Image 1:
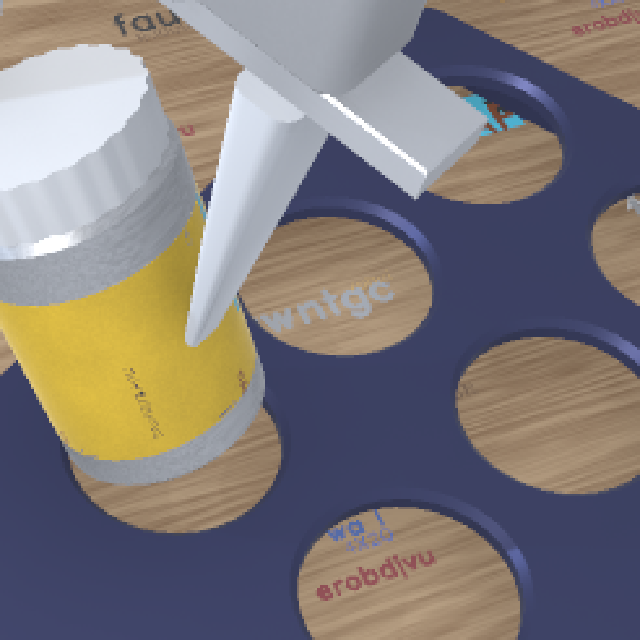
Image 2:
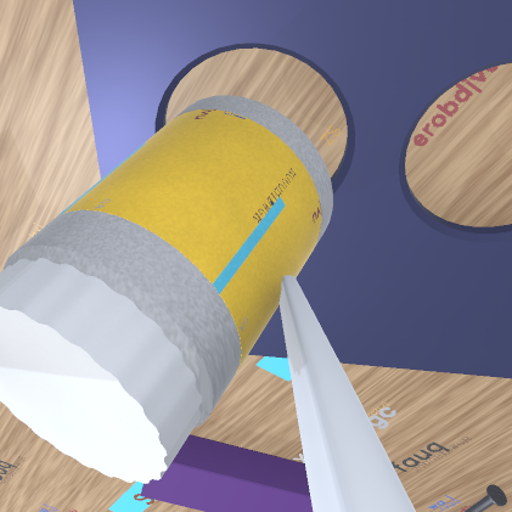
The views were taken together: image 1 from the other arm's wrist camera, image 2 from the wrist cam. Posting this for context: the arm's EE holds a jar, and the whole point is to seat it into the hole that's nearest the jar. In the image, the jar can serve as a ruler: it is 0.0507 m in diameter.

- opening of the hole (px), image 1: (175, 438)
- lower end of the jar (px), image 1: (166, 413)
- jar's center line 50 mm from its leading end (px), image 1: (89, 240)
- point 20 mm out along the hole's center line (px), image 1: (176, 385)
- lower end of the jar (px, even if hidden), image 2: (248, 179)
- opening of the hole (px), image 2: (253, 144)
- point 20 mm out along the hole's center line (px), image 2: (246, 179)
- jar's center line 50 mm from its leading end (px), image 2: (146, 297)
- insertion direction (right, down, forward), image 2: [0.11, -0.62, 0.78]
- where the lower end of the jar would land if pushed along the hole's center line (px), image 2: (252, 155)
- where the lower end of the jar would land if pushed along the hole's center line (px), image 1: (166, 447)

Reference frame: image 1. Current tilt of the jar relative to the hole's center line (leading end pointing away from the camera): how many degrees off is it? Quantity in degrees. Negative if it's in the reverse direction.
-10

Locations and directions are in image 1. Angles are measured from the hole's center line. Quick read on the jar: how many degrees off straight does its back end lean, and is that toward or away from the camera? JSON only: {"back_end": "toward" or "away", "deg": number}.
{"back_end": "away", "deg": 10}

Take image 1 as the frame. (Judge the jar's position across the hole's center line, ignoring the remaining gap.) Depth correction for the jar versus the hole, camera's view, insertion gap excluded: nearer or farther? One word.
farther

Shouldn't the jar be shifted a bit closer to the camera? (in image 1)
No

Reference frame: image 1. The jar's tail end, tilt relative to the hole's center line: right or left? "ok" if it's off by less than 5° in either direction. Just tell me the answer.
left
